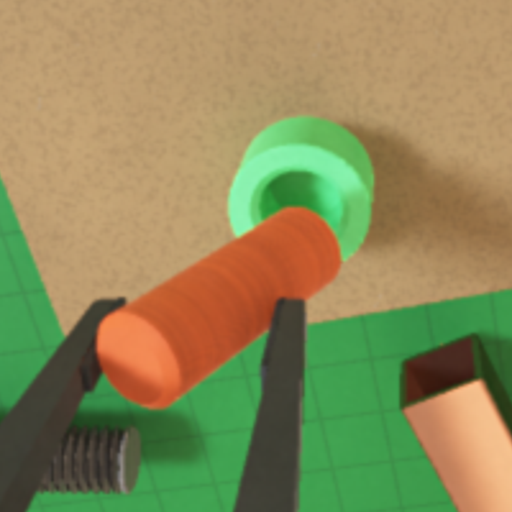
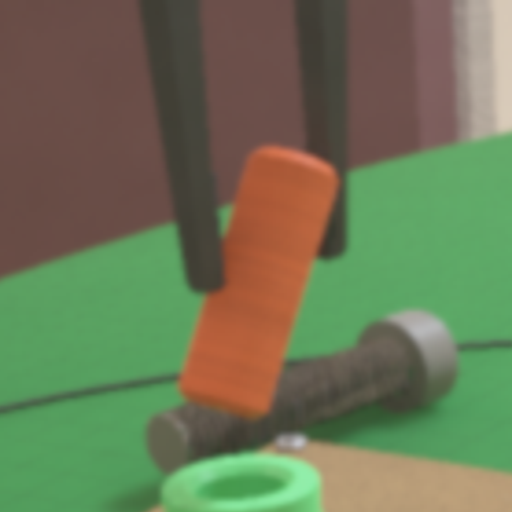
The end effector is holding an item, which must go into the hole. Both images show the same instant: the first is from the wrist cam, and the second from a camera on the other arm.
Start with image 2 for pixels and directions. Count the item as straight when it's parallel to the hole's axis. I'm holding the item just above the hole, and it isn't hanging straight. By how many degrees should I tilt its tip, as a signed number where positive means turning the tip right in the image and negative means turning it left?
21°

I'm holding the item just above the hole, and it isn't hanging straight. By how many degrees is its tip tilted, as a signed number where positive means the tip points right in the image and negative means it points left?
-21°

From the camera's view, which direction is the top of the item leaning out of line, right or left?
Right

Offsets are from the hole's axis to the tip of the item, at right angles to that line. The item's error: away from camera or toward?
Toward the camera.

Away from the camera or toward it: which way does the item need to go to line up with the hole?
away

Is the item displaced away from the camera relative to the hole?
No

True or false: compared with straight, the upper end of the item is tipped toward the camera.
False

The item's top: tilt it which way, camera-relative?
Toward the camera.

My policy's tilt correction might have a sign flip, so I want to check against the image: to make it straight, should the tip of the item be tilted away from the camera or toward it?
The tip should be tilted away from the camera.

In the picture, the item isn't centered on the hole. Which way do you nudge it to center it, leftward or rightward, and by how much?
Rightward, 2.3 mm

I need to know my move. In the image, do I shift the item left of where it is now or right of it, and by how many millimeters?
Right of it, 2.3 mm

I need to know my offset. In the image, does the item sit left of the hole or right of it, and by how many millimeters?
Left of it, 2.3 mm
